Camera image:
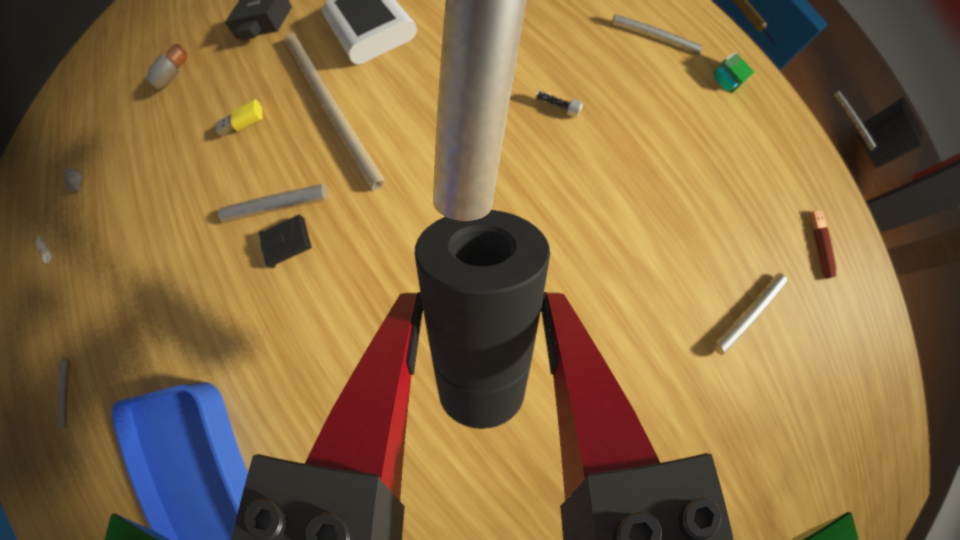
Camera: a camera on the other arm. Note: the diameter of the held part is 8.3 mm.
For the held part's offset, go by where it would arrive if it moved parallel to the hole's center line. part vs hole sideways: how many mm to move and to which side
2.9 mm, right
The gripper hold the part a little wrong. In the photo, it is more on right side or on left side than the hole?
Left side
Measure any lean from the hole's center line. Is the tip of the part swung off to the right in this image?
No.
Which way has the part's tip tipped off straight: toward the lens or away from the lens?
Away from the lens, by 6°.
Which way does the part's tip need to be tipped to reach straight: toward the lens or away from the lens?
Toward the lens, by 6°.
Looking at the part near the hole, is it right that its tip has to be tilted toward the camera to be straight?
Yes
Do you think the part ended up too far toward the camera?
Yes
